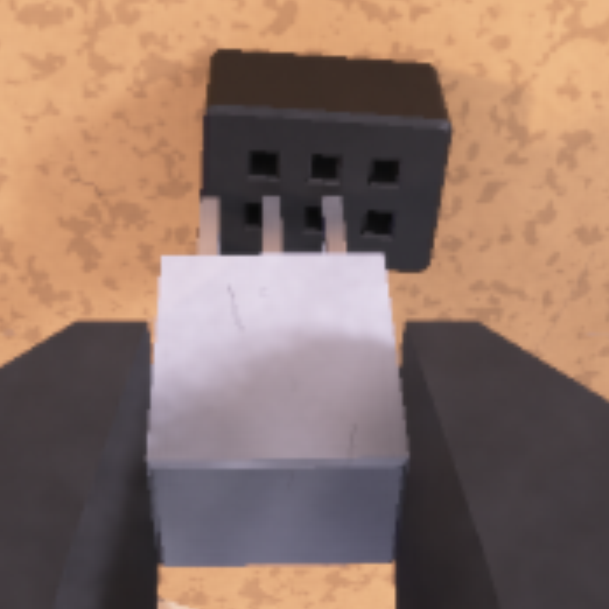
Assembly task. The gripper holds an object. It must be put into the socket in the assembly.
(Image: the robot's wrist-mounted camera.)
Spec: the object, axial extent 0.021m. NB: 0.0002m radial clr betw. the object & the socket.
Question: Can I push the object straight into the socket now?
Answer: Not yet. Tilt the object's tail end 6° nearer to the camera, pivoting on its tip. Twist it 4° clockwise, as seen from its tail end. Shift the object 3.0 mm to the right and 1.8 mm nearer to the camera. Then push it straight in.
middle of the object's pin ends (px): [271, 227]
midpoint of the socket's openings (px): [322, 195]
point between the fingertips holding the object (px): [276, 405]
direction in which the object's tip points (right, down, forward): [-0.02, -0.63, 0.77]
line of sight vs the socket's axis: 32°

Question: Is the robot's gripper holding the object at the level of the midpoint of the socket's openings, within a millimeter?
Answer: yes
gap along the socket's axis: 0.5 mm
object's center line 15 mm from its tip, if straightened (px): [269, 396]
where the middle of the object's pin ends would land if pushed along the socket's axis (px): [271, 222]
